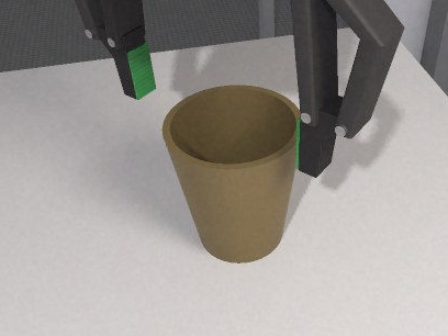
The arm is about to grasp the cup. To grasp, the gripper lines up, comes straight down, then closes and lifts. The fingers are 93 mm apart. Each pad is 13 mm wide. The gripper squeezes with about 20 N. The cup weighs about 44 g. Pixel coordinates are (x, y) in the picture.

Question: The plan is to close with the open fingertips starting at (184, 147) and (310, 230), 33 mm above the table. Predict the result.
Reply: It's held firmly, and lifts cleanly.
